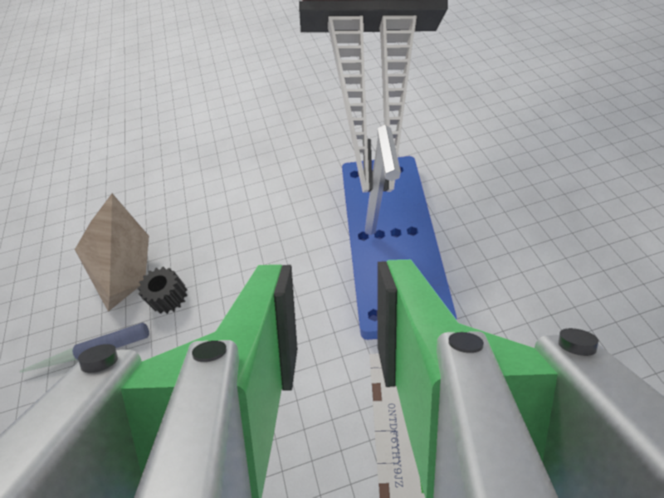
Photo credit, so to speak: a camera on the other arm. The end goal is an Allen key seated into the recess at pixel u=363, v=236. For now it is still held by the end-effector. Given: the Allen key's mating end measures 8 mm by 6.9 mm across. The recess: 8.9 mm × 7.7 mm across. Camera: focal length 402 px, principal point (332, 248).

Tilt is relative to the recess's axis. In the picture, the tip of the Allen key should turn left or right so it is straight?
right
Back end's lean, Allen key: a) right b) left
a
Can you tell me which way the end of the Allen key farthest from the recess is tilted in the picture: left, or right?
Right
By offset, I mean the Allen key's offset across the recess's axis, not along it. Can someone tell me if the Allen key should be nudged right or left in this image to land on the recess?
It should be nudged left.
